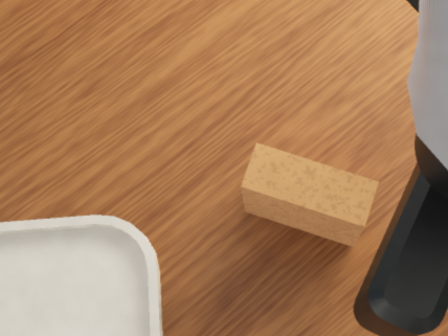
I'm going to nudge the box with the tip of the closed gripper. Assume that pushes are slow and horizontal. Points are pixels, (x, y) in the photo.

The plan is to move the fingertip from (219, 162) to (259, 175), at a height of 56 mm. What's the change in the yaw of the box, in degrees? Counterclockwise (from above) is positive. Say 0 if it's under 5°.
0
